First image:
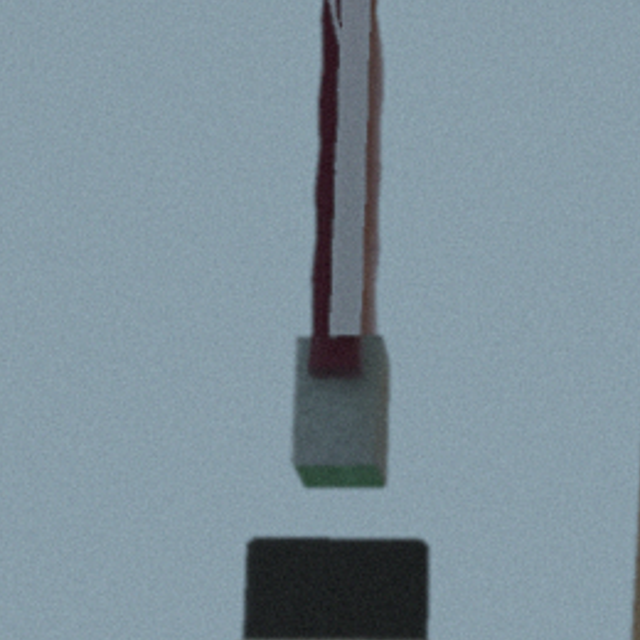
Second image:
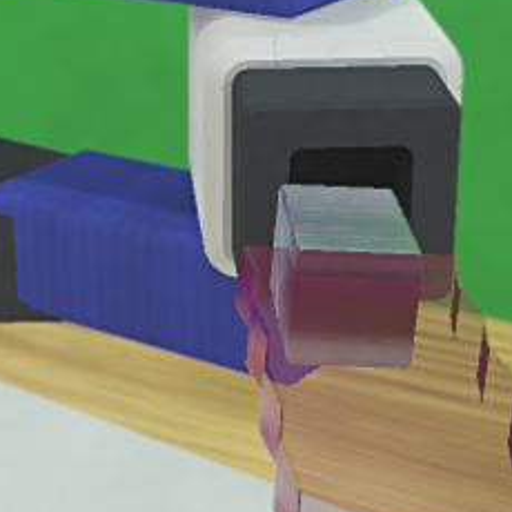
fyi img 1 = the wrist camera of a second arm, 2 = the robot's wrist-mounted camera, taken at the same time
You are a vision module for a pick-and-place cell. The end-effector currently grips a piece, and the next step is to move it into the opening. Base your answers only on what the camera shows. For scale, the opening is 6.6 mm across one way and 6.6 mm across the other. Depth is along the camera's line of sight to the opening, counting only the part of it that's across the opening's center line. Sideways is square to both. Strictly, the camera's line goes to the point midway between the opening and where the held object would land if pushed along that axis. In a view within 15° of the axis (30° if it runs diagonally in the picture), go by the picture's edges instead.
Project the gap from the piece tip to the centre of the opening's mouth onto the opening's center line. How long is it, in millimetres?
5.1 mm

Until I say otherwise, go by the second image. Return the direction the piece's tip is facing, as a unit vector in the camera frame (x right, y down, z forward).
[0.01, -0.35, 0.94]

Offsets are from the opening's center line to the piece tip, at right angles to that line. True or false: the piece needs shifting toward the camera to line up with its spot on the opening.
False

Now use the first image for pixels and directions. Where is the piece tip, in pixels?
(340, 476)

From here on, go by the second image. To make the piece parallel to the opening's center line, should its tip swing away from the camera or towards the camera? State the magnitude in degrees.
0°

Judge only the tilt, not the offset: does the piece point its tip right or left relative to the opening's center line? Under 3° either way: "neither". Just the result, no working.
neither

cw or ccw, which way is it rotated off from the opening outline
cw

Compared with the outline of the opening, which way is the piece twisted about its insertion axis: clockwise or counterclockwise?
It's twisted clockwise.

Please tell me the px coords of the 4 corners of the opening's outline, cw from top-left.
(289, 148), (414, 145), (409, 261), (287, 264)

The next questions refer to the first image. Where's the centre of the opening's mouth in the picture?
(341, 558)

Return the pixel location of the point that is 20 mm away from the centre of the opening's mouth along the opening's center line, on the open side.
(348, 275)

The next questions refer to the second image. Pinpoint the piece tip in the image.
(330, 238)

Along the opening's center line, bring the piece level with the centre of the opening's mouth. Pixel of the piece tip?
(318, 203)

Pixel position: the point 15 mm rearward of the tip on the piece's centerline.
(375, 371)

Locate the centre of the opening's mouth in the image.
(349, 205)

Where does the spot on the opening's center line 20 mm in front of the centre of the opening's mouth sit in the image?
(417, 369)

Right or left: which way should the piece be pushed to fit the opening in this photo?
It should be pushed to the right.

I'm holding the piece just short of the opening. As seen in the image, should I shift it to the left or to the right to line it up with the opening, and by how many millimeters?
To the right, 1.5 mm

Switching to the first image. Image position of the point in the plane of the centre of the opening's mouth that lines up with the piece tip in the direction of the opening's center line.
(338, 551)

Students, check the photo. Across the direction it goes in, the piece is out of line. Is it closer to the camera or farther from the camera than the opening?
Closer

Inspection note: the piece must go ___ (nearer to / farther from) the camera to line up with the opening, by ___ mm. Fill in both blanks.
Farther from, 1.7 mm
